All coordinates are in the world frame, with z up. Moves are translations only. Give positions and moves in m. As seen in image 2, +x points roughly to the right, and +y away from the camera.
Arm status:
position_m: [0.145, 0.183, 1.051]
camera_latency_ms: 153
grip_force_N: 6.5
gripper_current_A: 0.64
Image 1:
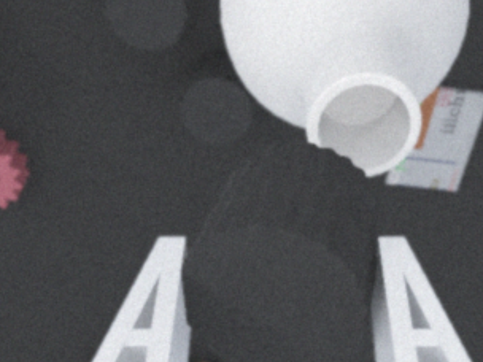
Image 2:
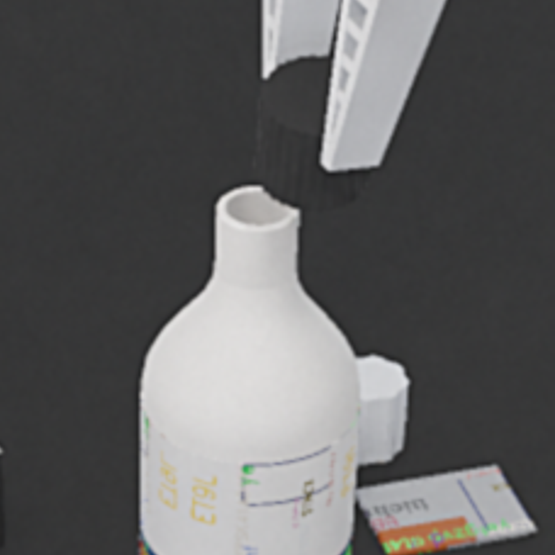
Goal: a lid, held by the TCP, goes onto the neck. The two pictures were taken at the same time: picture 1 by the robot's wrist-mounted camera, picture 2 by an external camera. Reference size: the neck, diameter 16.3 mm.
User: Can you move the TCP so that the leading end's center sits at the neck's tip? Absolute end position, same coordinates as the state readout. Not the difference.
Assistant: [0.135, 0.189, 1.039]
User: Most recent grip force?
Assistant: 6.5 N
